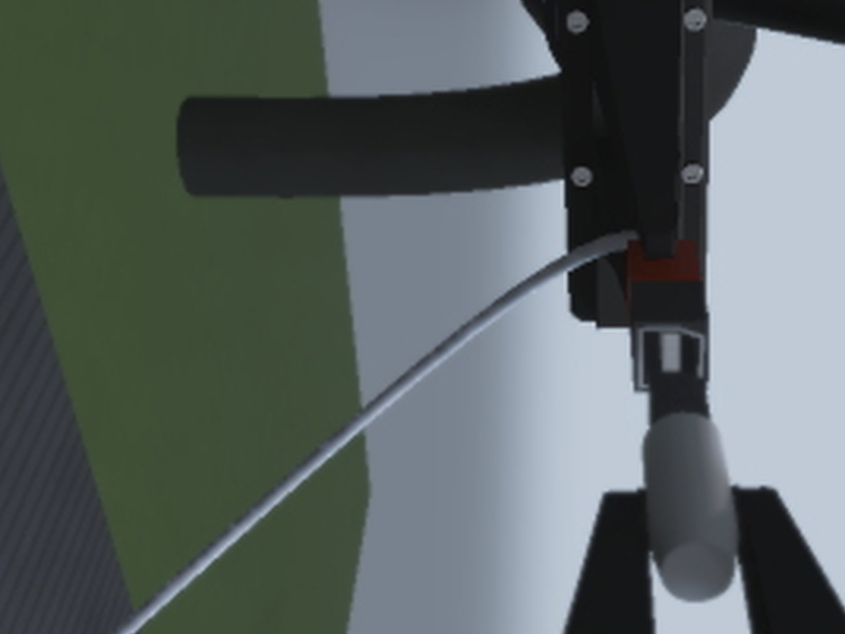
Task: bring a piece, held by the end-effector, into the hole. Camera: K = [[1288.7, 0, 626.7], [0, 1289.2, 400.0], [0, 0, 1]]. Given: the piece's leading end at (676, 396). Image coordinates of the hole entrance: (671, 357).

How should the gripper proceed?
It's lined up and straight, so slide it straight in.
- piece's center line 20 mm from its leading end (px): (686, 482)
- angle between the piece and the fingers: 0°
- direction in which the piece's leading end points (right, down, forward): [-0.03, -0.51, 0.86]
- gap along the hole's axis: 10.6 mm
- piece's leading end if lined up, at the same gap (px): (676, 396)
